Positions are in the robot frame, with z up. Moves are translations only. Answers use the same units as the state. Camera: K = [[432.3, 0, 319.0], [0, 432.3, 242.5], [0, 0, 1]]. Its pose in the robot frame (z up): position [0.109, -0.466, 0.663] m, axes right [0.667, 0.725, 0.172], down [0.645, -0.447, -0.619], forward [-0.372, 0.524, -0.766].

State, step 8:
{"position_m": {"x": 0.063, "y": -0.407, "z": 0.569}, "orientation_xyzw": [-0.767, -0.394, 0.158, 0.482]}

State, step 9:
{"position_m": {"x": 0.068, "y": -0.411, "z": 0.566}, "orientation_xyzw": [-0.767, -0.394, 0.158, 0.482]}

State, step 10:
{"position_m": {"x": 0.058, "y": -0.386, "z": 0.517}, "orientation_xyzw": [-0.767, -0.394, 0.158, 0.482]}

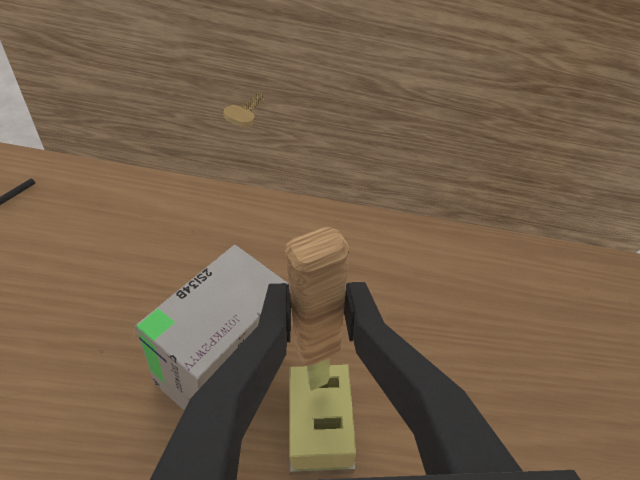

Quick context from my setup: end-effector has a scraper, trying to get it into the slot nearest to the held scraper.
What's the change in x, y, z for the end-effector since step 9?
{"x": -0.010, "y": 0.025, "z": -0.049}
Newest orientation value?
[-0.767, -0.394, 0.158, 0.482]
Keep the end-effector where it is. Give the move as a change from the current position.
{"x": 0.000, "y": 0.000, "z": 0.000}
